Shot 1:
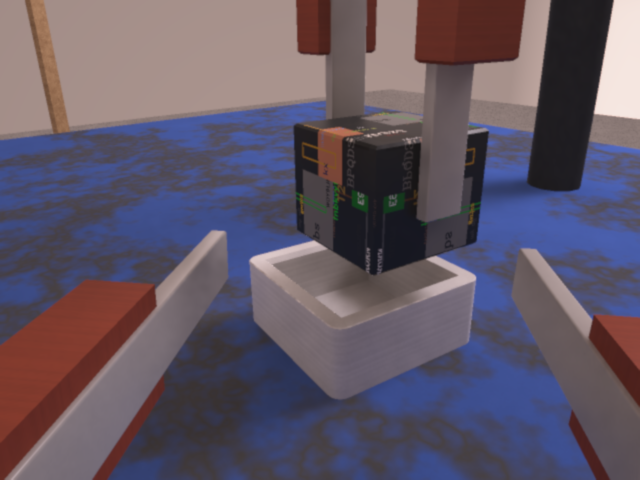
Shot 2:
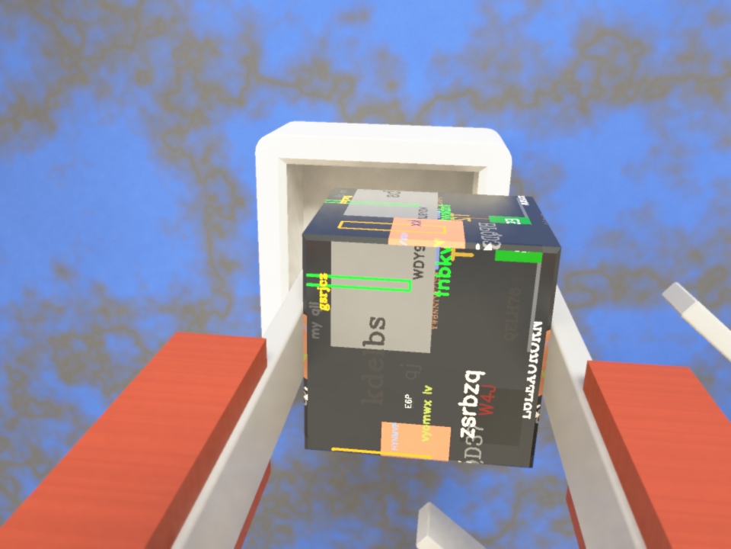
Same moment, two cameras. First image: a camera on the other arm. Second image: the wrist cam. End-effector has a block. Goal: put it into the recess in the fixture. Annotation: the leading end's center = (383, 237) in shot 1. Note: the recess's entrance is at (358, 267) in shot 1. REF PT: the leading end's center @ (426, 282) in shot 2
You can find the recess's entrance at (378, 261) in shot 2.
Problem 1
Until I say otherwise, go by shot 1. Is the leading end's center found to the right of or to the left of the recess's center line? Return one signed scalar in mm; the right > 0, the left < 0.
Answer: 9.8
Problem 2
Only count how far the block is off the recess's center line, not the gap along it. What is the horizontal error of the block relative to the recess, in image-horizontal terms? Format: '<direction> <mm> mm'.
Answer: right 9.8 mm
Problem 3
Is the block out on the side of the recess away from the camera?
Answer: No
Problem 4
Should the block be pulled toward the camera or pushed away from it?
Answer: pushed
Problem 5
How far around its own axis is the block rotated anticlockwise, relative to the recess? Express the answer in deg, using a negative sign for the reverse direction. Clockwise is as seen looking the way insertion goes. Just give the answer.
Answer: 0
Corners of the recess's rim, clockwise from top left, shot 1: (271, 260), (369, 233), (451, 274), (342, 313)
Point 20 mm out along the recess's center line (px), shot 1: (358, 222)
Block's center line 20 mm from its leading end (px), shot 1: (385, 187)
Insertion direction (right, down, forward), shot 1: [0.01, 0.92, 0.39]
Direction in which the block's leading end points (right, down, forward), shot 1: [0.01, 0.92, 0.39]
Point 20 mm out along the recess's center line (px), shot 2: (371, 286)
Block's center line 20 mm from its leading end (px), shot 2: (425, 313)
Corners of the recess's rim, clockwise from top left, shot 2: (284, 165), (479, 173), (464, 352), (288, 339)
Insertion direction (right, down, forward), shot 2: [0.11, -0.34, 0.93]
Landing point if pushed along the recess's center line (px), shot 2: (428, 260)
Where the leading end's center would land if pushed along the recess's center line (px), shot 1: (382, 279)
